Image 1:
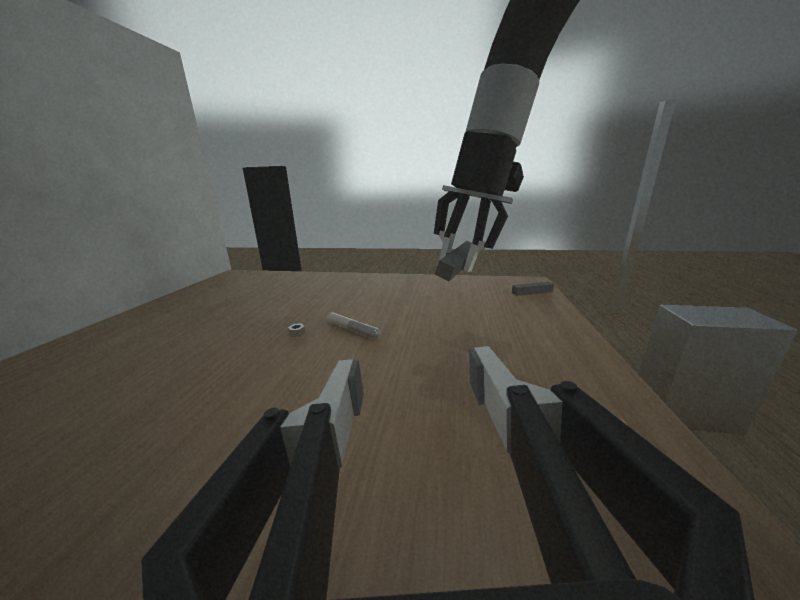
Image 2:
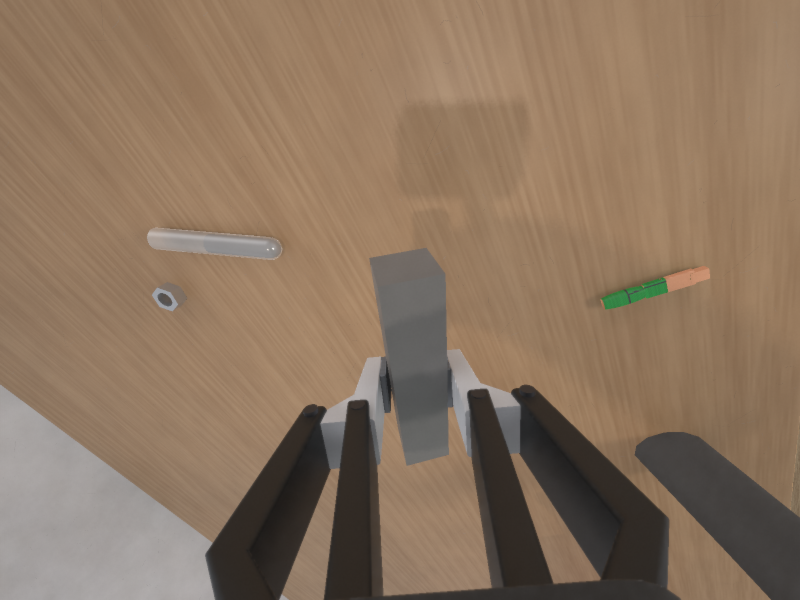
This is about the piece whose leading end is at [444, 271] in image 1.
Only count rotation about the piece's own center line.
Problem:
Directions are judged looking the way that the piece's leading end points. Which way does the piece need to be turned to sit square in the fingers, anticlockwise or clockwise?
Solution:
Clockwise

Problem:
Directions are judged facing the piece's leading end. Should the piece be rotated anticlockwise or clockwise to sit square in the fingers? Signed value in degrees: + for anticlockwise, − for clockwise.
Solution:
+10

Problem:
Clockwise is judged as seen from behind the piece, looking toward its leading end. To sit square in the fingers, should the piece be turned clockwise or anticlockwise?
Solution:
Clockwise

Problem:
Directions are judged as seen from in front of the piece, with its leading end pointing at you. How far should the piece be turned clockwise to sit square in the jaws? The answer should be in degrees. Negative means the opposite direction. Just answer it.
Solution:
-10
